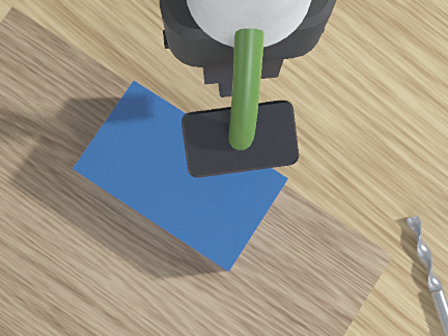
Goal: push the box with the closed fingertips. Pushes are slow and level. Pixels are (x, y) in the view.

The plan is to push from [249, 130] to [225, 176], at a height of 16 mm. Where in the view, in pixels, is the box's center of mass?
[181, 178]

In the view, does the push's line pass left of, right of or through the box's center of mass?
Right of it

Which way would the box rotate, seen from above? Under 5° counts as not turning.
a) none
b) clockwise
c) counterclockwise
b
